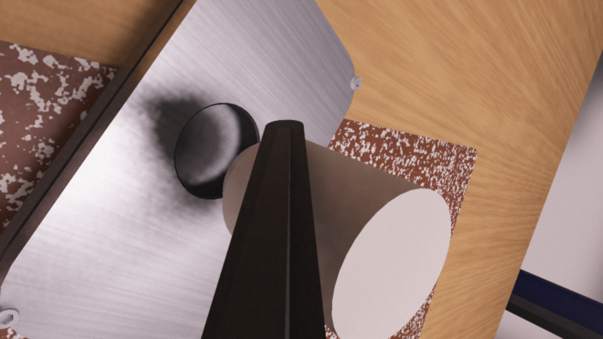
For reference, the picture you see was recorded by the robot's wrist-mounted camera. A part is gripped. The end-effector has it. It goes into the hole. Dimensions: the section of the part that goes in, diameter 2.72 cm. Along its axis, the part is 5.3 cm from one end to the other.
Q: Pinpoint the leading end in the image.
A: [261, 183]
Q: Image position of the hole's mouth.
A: [221, 152]
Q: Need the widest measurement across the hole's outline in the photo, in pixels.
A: 95 px
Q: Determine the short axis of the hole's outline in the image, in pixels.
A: 78 px
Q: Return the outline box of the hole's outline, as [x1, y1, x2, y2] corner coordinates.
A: [176, 105, 258, 197]
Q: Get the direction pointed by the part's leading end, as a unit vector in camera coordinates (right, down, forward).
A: [-0.59, -0.30, 0.75]
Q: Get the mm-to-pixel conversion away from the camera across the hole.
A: 2.5
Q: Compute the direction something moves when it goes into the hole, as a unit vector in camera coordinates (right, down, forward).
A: [-0.70, -0.28, 0.66]
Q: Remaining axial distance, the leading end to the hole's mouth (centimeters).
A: 1.64 cm
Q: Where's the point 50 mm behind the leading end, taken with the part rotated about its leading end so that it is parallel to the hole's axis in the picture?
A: [404, 252]
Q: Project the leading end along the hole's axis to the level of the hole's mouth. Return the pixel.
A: [230, 168]
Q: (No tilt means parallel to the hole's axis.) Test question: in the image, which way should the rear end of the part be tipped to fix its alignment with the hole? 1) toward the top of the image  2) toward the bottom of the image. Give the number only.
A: 1
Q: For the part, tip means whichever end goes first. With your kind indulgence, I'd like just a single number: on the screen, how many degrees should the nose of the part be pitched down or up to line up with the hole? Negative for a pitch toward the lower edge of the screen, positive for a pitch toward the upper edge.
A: -3.8°
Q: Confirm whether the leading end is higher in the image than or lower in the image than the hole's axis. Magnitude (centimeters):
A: lower, 0.33 cm
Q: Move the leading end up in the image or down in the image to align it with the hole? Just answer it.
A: up
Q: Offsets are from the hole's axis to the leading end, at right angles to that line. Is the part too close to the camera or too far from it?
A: Too far
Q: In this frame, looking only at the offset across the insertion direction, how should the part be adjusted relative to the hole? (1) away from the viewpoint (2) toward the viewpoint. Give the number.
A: 2
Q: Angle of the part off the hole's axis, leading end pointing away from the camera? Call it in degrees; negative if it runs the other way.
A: 6.7
